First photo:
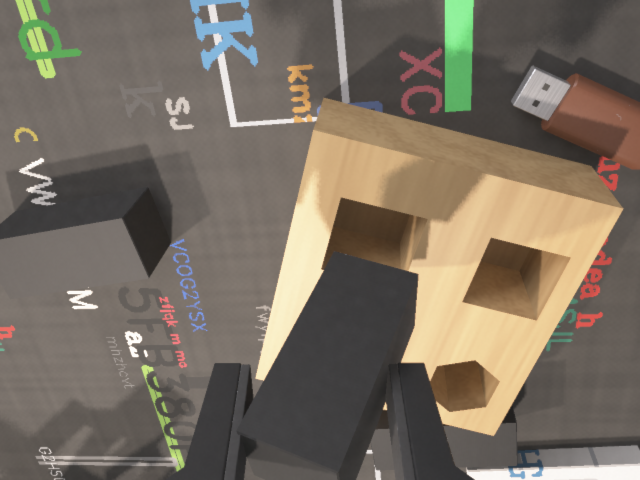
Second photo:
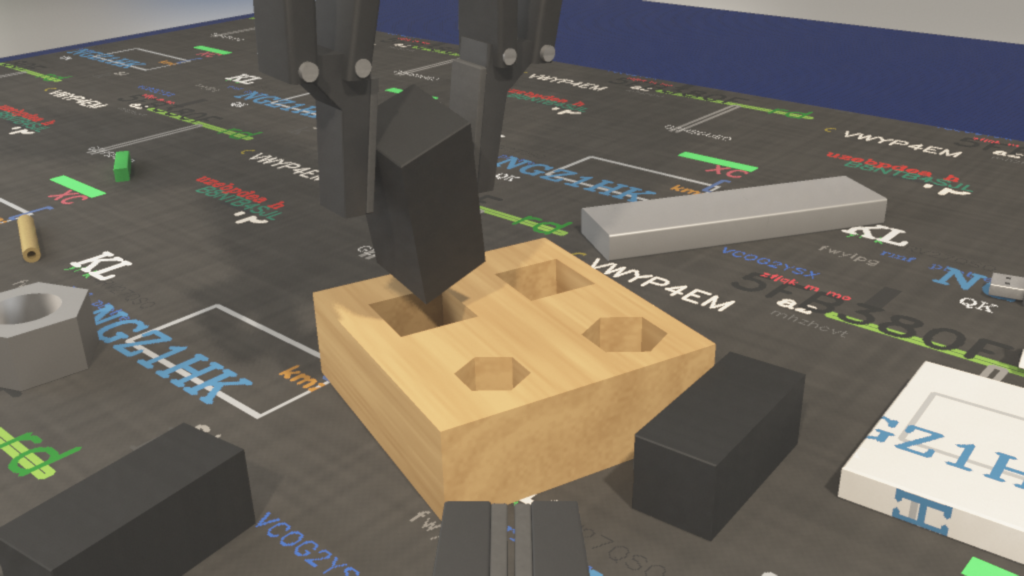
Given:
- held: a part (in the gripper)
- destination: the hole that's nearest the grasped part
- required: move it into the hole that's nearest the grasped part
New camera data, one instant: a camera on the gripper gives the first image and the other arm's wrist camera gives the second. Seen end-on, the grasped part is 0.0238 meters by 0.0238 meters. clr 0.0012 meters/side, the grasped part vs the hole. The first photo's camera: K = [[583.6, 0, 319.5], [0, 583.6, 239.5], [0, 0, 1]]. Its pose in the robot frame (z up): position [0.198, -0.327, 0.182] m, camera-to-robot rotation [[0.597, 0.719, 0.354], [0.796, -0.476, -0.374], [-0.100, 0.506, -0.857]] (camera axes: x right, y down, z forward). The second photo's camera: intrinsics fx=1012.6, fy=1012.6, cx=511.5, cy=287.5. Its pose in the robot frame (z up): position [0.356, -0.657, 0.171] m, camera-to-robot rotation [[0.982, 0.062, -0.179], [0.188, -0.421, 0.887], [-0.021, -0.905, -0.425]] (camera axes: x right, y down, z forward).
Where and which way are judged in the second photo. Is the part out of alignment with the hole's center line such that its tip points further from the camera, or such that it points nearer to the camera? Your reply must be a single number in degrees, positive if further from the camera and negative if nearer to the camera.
25
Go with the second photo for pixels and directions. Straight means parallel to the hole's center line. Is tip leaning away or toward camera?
away
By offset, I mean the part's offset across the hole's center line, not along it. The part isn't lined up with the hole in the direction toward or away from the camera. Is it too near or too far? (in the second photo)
Too near
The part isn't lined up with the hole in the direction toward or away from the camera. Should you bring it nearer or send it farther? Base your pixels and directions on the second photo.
Farther
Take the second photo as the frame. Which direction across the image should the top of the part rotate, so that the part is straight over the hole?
Right
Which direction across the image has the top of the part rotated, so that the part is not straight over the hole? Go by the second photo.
Left
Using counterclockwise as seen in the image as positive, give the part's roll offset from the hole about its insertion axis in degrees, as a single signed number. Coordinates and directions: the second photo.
13
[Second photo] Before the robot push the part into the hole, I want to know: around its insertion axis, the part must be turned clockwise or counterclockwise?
Clockwise
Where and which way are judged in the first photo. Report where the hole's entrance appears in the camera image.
[372, 245]
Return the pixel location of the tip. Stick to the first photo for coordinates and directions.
[375, 289]
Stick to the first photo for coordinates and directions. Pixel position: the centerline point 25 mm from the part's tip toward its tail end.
[342, 361]
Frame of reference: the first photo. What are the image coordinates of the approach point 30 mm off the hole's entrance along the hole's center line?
[369, 304]
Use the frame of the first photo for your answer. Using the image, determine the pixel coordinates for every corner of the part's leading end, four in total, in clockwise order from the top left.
[334, 250], [419, 273], [415, 325], [338, 302]
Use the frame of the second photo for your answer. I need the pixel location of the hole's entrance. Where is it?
[422, 310]
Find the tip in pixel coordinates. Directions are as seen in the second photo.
[431, 262]
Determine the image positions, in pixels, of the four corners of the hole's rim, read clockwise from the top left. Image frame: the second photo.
[367, 304], [441, 286], [478, 316], [401, 337]
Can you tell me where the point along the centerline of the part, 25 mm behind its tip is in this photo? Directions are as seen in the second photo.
[421, 205]
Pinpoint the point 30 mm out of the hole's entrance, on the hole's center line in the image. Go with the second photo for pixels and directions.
[416, 221]
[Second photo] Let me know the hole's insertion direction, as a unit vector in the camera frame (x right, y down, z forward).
[0.02, 0.91, 0.42]
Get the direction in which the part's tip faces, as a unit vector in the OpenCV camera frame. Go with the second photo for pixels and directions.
[0.05, 0.64, 0.76]
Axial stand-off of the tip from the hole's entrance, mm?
17 mm
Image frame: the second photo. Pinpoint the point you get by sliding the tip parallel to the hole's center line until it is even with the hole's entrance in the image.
[434, 312]
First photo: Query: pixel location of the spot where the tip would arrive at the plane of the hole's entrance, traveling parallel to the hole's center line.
[377, 256]
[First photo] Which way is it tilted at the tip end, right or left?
right
